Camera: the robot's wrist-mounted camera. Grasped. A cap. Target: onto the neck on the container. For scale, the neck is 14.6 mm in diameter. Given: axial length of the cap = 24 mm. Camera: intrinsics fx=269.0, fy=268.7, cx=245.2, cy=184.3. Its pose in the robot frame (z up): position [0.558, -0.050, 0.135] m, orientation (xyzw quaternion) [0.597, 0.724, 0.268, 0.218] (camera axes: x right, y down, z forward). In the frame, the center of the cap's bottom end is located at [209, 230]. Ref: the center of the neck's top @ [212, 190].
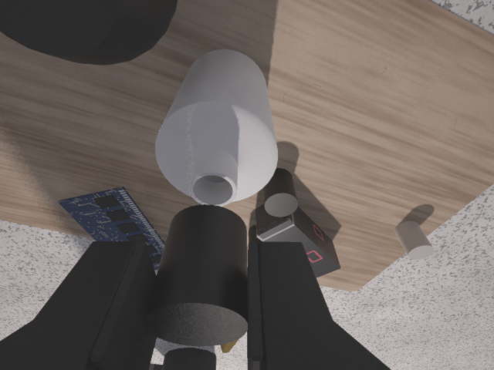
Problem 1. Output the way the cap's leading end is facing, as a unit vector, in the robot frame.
[0.00, 0.00, -1.00]
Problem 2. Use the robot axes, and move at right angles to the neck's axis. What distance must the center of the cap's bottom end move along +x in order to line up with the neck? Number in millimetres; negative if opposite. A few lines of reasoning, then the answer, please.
Move right ≈ -0.3 mm, along [-0.02, 1.00, 0.00]
Move to the far side ≈ -0.1 mm, along [1.00, 0.02, 0.00]
x: -0.3 × -0.02 + -0.1 × 1.0 = -0.1 mm
Final answer: -0.1
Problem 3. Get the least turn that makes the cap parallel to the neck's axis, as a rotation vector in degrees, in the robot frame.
[0, 0, 0]
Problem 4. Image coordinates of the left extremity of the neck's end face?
[188, 187]
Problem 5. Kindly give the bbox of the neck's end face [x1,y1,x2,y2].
[188, 171, 237, 207]
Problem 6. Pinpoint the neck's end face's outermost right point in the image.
[236, 193]
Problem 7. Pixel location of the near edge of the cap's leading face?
[212, 204]
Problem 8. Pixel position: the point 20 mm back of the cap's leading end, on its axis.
[199, 307]
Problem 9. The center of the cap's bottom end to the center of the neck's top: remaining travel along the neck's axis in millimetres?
15.3 mm
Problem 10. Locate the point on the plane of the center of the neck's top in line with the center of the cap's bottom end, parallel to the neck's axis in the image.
[214, 191]
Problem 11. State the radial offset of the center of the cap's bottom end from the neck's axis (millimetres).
0.4 mm
